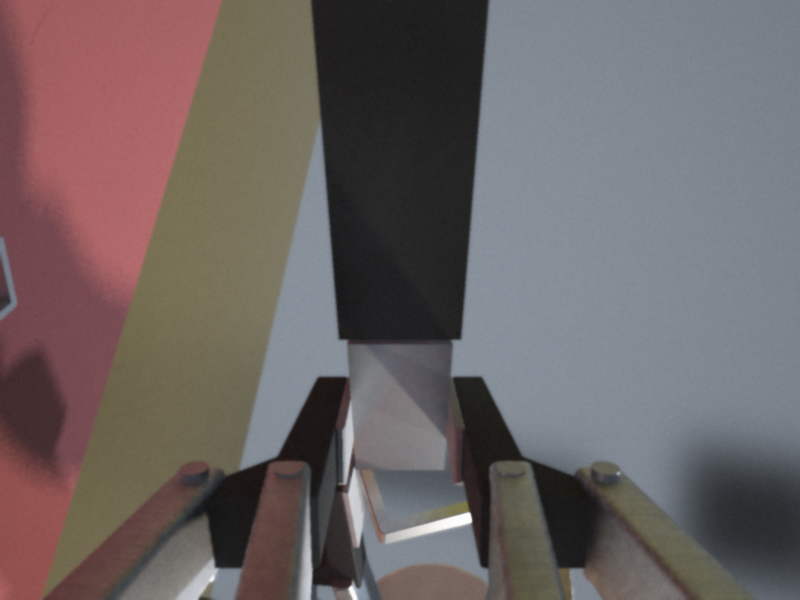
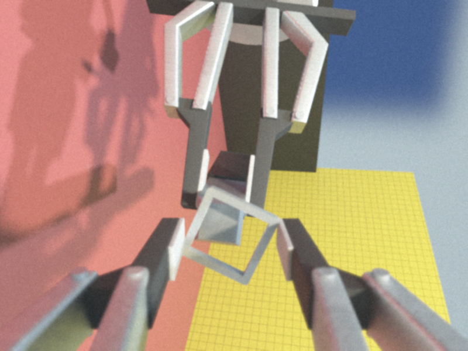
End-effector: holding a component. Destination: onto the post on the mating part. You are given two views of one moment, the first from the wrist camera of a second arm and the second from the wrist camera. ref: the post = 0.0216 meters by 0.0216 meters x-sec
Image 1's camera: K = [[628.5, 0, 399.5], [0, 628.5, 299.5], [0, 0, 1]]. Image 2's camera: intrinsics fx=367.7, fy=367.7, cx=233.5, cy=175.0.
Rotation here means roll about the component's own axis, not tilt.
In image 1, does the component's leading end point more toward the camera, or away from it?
toward

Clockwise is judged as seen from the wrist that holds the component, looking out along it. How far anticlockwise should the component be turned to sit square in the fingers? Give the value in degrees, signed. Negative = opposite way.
24.3
